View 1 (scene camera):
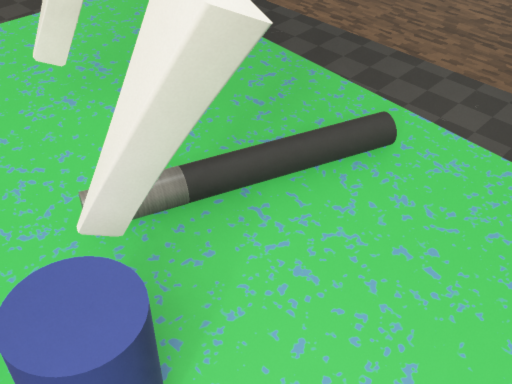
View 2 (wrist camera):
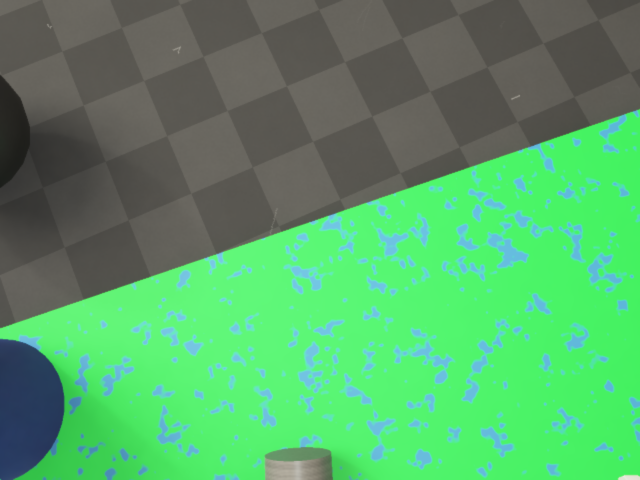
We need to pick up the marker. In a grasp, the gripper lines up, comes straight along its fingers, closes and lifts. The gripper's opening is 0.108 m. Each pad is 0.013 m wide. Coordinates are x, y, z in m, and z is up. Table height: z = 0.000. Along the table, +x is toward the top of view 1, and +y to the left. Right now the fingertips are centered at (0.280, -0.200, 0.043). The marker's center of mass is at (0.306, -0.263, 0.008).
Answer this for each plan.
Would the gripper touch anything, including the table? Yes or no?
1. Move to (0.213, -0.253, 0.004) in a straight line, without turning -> Yes
